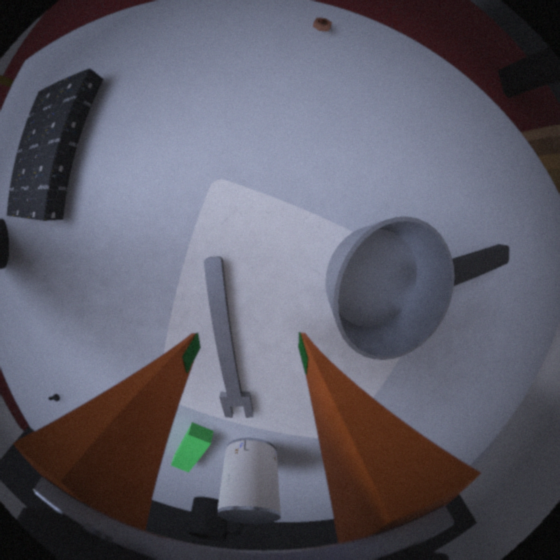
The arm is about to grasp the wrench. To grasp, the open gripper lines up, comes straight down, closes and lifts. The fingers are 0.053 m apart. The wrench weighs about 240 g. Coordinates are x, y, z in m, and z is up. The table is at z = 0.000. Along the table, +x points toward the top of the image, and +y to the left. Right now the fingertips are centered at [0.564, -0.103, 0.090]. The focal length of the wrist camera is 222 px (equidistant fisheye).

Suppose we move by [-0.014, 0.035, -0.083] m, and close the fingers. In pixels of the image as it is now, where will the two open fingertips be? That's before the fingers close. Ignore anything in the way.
[191, 309] and [246, 309]

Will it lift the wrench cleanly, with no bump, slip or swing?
Yes.

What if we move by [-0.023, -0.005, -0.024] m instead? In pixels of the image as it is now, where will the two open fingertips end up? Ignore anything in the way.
[221, 353] and [300, 352]

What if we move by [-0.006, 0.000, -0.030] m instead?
[213, 326] and [292, 325]
